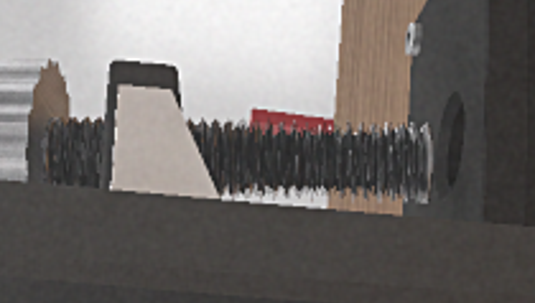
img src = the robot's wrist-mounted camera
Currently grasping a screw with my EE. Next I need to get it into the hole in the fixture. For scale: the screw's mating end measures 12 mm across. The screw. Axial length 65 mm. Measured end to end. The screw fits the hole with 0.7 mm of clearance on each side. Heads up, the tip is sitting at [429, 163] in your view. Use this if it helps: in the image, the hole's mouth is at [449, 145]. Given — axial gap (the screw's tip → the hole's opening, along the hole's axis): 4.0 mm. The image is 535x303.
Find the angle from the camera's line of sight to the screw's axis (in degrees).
84

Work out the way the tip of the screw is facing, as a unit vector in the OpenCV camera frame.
[0.99, 0.02, -0.16]

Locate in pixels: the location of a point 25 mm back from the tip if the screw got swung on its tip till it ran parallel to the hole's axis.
[258, 140]

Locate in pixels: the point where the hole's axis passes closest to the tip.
[423, 142]

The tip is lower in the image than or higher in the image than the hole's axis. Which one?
Lower

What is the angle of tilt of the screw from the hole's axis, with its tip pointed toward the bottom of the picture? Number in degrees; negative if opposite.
-6

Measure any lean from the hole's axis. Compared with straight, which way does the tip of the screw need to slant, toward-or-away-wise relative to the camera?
Away from the camera

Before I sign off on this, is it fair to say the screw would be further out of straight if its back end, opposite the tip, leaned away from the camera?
Yes

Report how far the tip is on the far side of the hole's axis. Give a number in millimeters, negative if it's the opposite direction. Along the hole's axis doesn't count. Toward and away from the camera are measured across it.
-5.8

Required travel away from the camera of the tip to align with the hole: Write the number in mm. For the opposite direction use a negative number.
5.8
